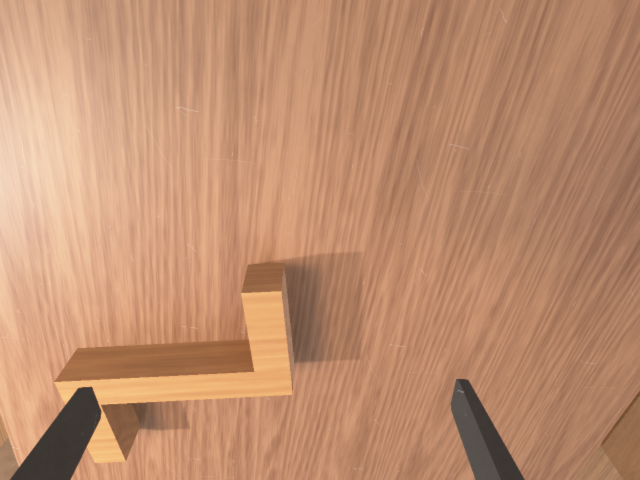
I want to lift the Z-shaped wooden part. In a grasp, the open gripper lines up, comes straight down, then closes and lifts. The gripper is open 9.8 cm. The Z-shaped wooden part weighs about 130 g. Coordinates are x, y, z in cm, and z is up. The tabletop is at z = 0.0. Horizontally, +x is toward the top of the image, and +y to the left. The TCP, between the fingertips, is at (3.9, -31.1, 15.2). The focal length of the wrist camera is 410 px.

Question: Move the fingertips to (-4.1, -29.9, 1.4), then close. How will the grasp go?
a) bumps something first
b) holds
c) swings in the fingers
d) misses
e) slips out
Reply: b

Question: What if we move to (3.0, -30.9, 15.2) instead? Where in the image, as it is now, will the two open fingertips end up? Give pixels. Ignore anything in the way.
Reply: (99, 420) and (443, 412)

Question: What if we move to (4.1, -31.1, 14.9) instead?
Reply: (98, 388) and (452, 381)
